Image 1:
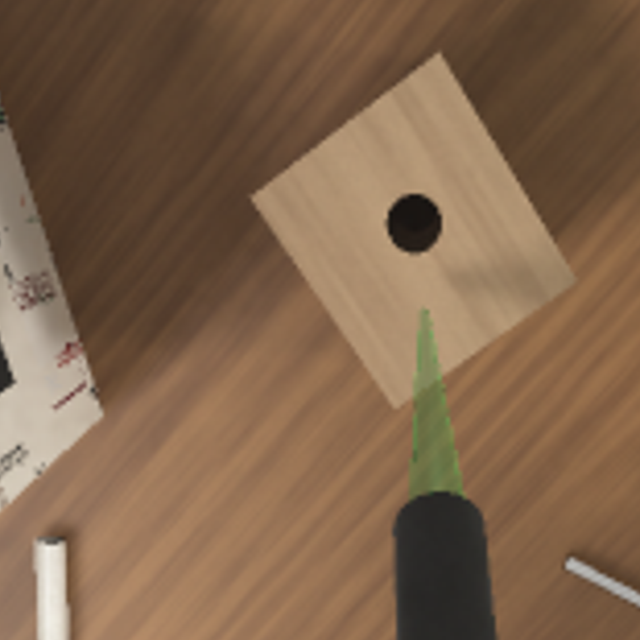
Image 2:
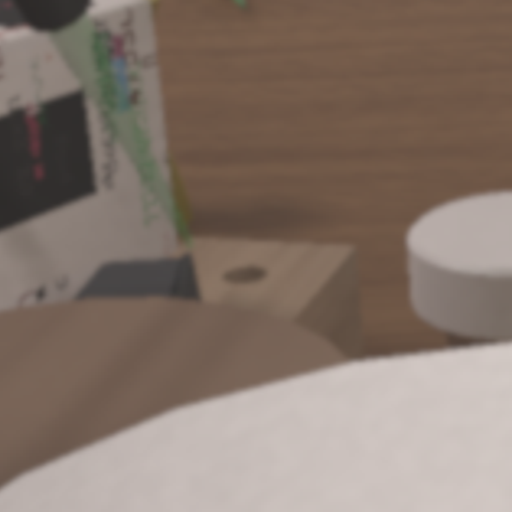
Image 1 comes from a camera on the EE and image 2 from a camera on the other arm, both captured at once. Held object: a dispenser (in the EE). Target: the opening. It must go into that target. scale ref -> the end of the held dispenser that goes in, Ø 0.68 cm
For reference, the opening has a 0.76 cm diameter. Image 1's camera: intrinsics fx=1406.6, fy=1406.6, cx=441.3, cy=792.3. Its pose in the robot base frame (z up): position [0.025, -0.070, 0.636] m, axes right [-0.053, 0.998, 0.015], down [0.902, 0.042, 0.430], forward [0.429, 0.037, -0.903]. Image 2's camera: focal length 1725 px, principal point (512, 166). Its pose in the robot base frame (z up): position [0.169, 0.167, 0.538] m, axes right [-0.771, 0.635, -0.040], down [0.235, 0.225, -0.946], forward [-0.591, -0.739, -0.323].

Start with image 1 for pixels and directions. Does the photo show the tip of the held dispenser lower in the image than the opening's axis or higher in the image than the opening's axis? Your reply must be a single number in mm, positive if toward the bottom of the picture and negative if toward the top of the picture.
10.4
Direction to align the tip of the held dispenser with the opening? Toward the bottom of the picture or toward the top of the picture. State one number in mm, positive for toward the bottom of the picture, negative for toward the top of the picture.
-10.4
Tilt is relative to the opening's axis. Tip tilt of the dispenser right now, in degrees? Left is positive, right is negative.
+2°
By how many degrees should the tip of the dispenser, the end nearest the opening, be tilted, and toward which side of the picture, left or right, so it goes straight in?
2° to the right
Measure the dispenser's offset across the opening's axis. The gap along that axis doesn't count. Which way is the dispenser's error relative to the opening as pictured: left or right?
Right
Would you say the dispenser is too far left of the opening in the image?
No
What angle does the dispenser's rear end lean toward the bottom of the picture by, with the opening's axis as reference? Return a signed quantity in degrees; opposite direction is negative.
23
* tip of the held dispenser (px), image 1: (423, 311)
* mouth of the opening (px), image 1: (414, 223)
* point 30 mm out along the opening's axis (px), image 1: (413, 240)
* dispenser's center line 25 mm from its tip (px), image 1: (431, 419)
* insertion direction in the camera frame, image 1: [-0.02, -0.43, 0.90]
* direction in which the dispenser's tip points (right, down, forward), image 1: [-0.04, -0.75, 0.66]
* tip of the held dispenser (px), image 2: (191, 245)
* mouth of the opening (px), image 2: (245, 274)
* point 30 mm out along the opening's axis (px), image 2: (228, 103)
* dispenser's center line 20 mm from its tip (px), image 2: (137, 150)
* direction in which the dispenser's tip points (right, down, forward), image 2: [0.31, 0.76, 0.57]
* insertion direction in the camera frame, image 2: [0.04, 0.95, 0.32]
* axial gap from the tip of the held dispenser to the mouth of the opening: 8.6 mm
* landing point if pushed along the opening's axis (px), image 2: (196, 295)
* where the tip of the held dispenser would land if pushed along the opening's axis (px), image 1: (423, 304)
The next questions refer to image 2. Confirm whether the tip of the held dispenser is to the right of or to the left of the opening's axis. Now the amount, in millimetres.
8.2 mm left
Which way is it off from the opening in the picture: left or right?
Left
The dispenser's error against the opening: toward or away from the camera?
Toward
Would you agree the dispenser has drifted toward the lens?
Yes
